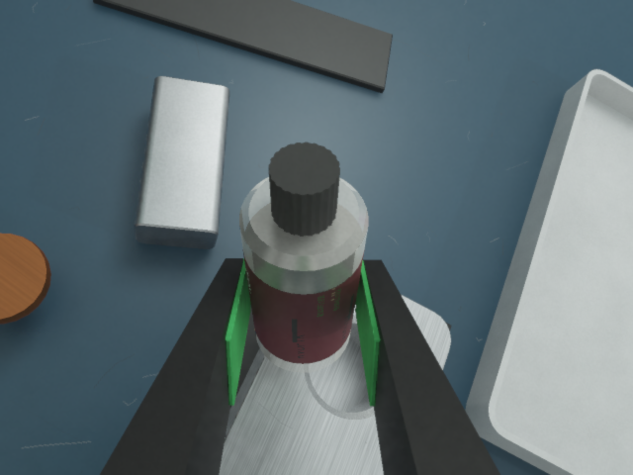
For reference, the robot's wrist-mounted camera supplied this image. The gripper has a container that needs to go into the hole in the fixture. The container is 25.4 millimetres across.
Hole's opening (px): [353, 365]
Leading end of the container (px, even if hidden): [302, 330]
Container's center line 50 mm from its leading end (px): [303, 217]
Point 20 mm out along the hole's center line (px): [376, 358]
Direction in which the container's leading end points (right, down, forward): [-0.01, 0.60, 0.80]
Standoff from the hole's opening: 18 mm
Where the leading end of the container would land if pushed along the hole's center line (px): [288, 340]
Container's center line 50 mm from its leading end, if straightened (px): [365, 288]
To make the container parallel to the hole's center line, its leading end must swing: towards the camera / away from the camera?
Towards
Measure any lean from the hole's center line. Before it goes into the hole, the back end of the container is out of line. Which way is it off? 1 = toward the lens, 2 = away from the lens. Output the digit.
1
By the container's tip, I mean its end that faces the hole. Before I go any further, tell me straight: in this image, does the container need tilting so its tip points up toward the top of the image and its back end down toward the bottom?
Yes
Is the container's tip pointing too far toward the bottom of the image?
Yes
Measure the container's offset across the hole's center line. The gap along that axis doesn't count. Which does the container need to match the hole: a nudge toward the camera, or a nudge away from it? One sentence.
It needs a nudge away from the camera.
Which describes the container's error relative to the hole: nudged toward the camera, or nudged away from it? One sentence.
It's nudged toward the camera.
